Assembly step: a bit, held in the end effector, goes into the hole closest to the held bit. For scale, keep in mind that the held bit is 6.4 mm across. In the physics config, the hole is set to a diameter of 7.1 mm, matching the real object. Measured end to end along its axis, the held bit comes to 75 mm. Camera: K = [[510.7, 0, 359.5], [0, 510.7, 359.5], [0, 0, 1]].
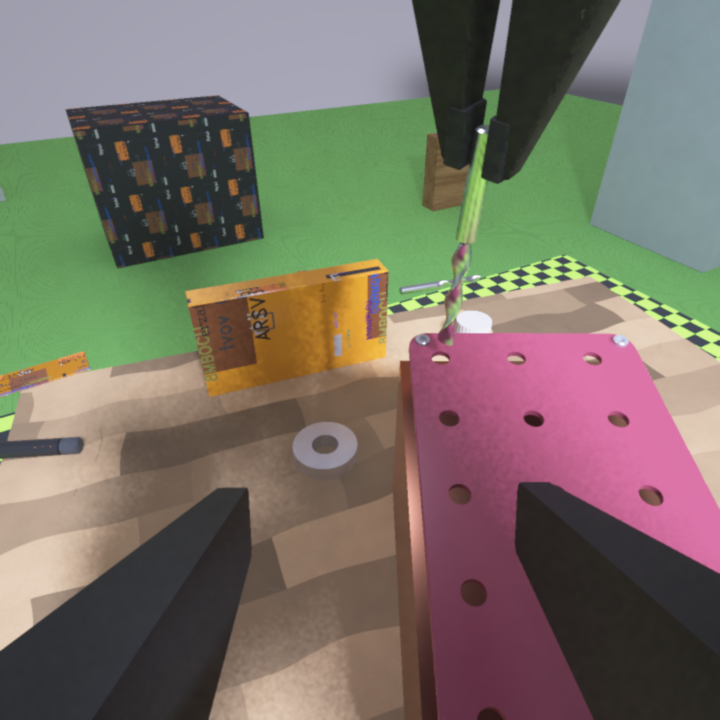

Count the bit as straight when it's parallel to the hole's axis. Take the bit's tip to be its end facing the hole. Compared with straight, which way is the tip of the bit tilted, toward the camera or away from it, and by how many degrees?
Toward the camera, 5°

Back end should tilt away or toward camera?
toward

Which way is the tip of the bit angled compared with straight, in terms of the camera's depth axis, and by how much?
Toward the camera, 5°

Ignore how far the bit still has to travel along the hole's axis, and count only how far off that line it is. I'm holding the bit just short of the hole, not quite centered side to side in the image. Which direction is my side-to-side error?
Rightward.

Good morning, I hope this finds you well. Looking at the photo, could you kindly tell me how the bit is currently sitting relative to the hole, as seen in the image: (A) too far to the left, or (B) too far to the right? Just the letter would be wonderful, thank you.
B

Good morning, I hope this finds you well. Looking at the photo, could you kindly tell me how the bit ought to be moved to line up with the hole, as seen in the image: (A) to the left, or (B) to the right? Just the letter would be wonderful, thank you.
A

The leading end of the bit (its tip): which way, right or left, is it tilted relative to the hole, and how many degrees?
Left, 2°

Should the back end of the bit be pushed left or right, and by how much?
Left, 2°
